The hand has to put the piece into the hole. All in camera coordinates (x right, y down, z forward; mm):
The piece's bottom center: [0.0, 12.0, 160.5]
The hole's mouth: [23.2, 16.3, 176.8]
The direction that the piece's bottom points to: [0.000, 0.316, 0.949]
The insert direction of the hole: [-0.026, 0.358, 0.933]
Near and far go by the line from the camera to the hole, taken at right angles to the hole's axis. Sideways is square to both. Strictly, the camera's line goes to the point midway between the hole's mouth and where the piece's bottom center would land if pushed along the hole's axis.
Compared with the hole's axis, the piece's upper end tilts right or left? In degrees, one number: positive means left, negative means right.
1

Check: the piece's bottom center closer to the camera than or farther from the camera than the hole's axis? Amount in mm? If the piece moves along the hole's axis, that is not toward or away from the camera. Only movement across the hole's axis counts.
9.2 mm closer

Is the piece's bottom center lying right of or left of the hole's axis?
left

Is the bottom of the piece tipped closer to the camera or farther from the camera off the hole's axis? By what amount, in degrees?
3° farther
